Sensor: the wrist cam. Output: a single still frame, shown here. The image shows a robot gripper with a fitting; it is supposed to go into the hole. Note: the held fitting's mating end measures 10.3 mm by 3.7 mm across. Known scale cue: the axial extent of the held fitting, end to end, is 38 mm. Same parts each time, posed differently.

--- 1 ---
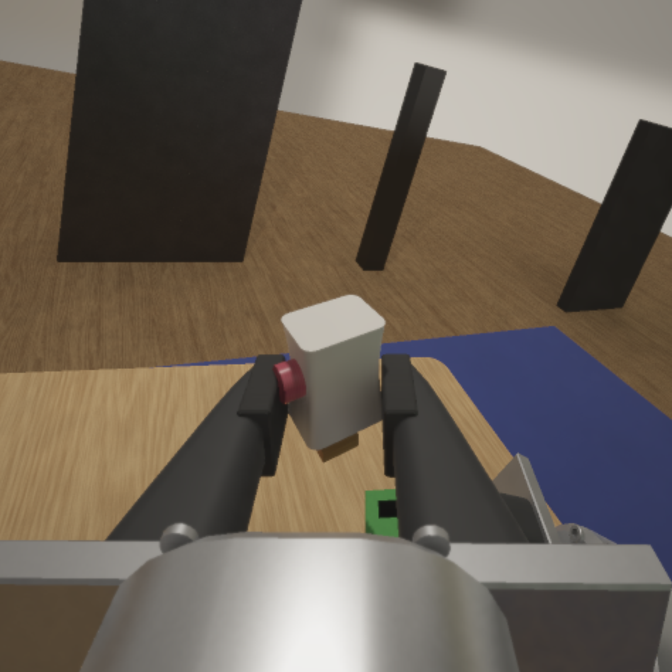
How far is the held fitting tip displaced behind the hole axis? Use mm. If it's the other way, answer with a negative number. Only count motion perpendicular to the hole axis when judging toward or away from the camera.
-1.3

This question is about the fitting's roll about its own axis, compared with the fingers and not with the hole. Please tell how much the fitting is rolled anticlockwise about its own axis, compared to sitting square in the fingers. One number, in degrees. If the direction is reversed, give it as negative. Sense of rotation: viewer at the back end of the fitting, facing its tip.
31

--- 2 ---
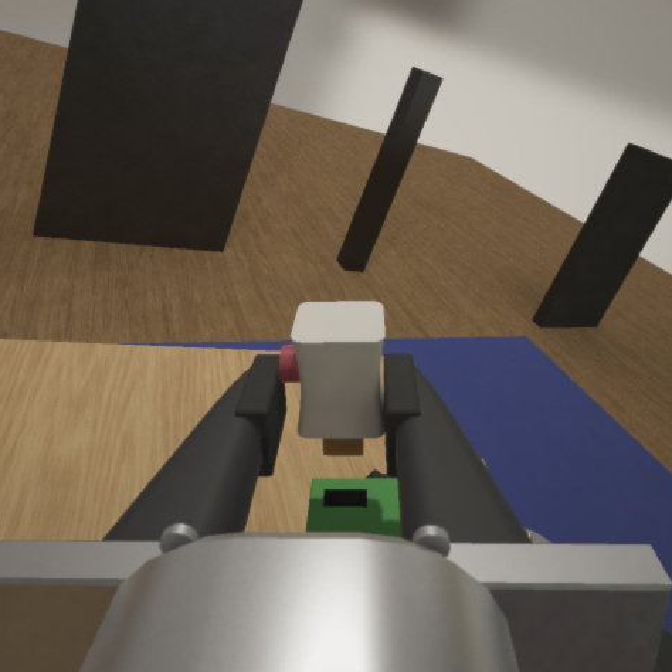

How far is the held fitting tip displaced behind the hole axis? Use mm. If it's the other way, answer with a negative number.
0.0

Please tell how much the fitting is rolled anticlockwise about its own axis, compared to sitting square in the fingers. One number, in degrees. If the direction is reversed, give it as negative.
0

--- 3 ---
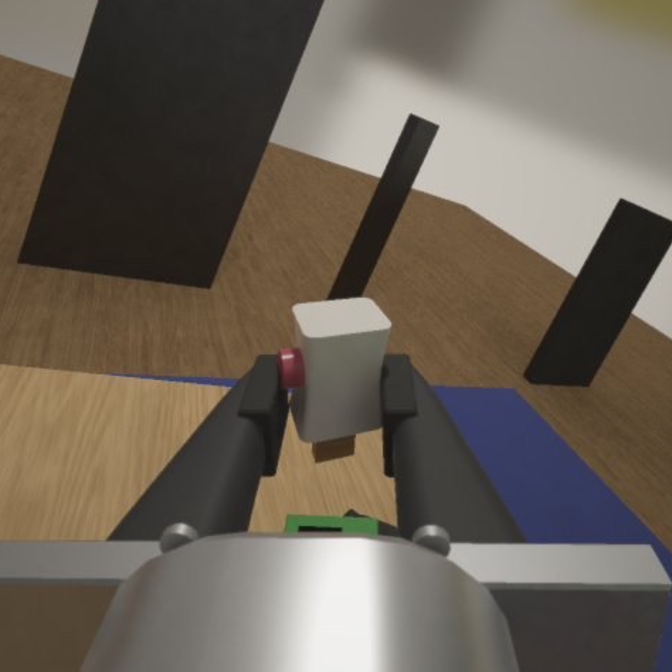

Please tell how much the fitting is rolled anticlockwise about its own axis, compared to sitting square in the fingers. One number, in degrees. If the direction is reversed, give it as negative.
21

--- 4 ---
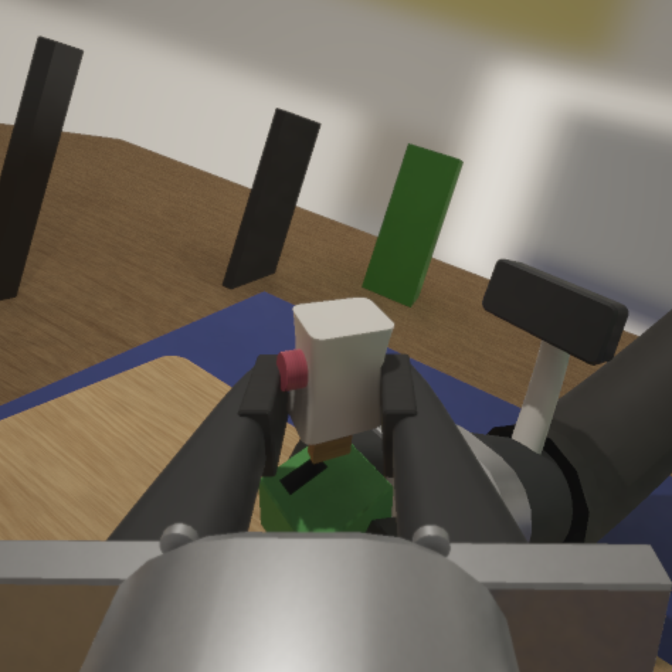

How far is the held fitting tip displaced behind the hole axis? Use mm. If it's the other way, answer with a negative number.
0.5

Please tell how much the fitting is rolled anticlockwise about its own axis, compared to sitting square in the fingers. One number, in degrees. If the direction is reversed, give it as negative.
27

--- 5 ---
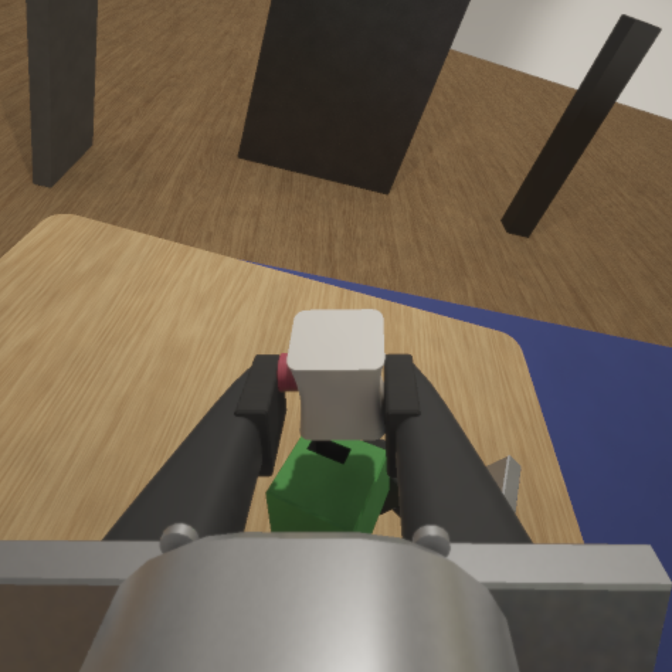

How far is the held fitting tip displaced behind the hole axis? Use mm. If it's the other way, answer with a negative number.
-2.7

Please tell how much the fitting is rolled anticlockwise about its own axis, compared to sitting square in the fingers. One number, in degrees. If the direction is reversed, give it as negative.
0

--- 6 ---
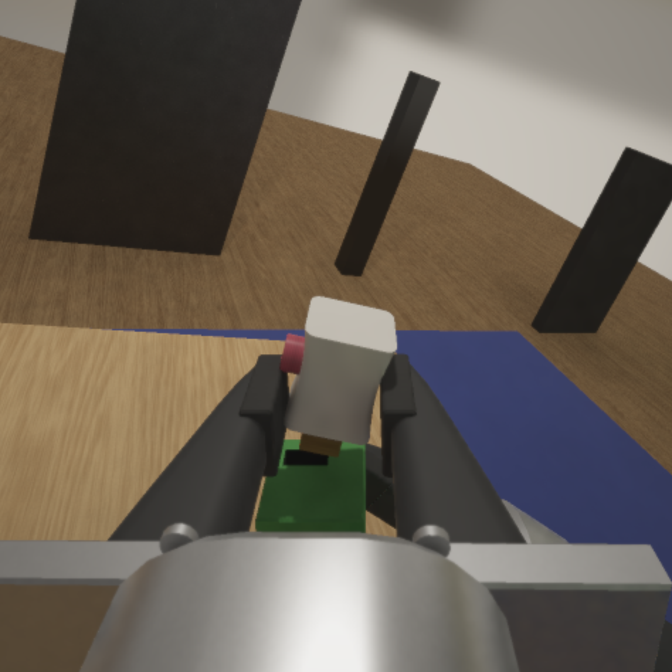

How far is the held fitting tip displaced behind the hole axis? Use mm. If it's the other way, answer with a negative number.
-1.7

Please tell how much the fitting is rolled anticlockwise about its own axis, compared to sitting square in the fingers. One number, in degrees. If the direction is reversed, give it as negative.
0

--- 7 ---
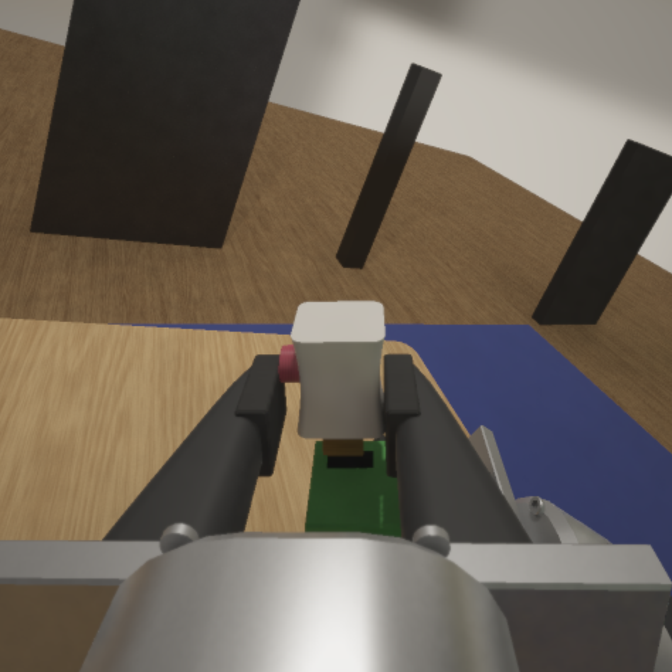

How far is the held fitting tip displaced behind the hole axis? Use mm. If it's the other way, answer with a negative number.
1.8

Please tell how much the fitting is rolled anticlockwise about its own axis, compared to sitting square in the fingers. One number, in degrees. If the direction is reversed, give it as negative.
0

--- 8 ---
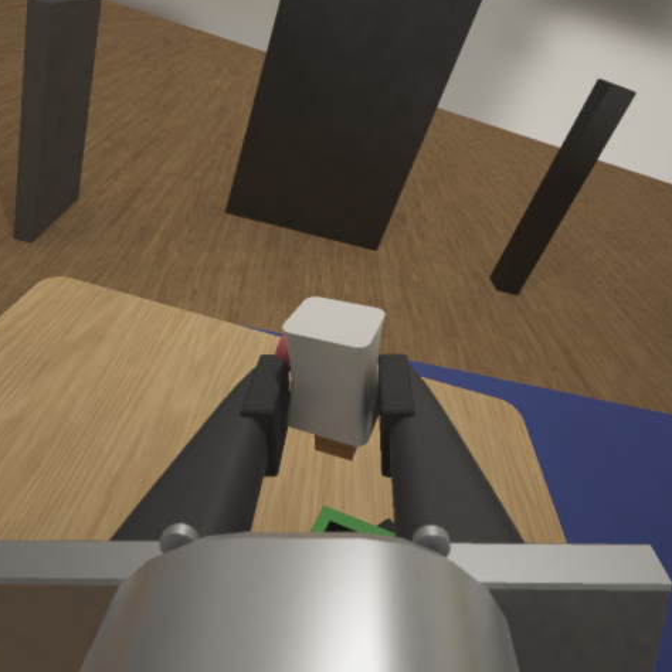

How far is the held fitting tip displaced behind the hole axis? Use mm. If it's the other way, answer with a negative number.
0.9

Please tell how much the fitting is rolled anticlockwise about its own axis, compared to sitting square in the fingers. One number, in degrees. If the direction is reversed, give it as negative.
-18
